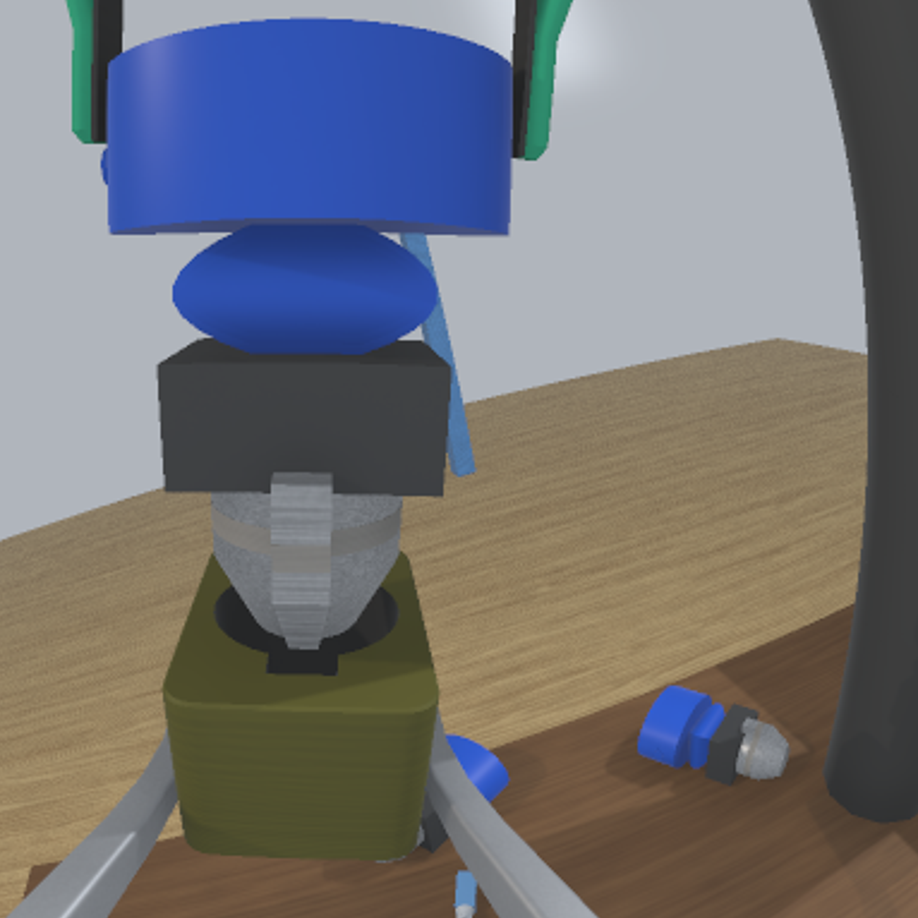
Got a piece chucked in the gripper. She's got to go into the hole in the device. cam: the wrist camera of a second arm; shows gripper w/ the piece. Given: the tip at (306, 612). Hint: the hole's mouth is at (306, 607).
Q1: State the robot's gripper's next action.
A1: Move the piece 6.7 mm to the far side. Then push it straight in.
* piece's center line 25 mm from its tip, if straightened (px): (307, 473)
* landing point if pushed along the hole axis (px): (306, 625)
